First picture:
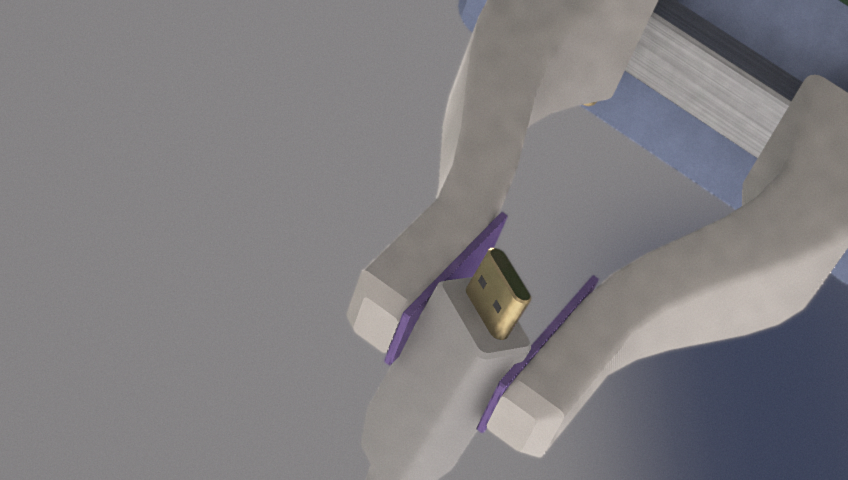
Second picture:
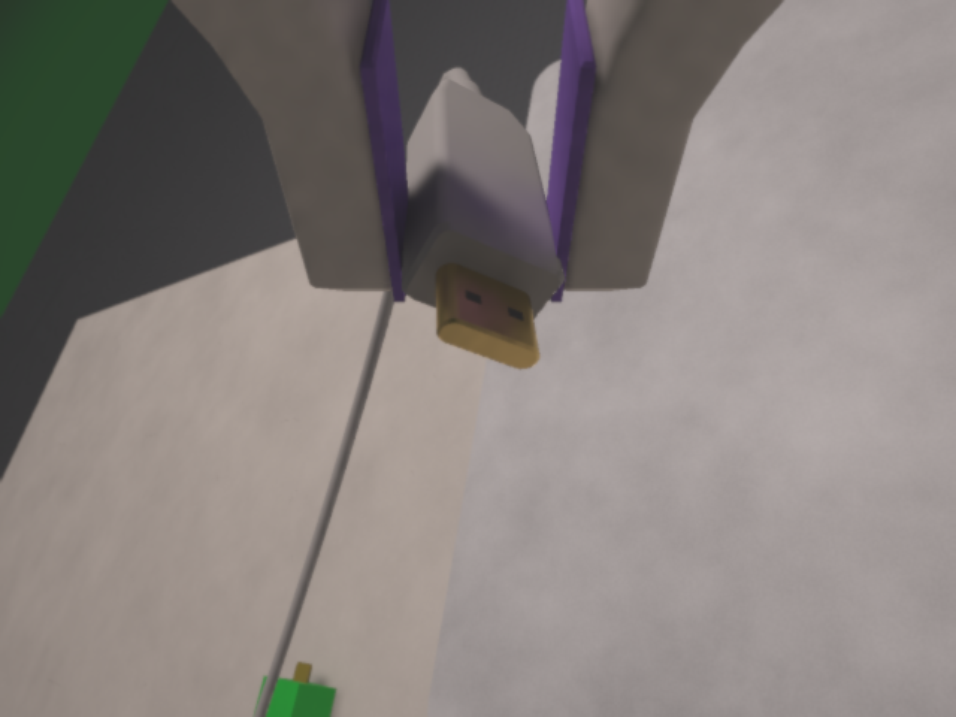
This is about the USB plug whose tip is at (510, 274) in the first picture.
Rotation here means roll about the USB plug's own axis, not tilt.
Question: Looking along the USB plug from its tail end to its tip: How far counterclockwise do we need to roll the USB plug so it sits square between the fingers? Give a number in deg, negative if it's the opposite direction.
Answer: -29

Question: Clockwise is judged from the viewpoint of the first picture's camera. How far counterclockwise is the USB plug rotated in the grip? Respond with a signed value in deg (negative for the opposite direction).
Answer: -29

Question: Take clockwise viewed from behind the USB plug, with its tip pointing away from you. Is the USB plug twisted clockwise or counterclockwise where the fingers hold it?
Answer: counterclockwise

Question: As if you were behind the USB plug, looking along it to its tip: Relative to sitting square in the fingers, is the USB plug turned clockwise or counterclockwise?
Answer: counterclockwise
